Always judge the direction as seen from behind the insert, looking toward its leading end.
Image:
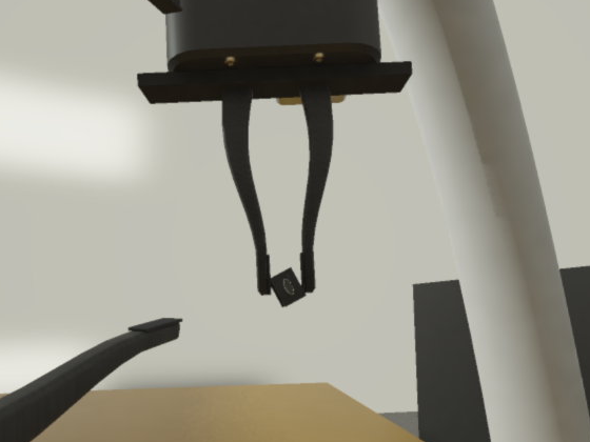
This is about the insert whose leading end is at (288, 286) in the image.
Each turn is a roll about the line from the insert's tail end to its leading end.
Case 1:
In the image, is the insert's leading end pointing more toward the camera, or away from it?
Toward
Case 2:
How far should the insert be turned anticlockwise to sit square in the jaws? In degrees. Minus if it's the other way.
25
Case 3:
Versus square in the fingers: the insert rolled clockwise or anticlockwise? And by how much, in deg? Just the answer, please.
Clockwise, 25°
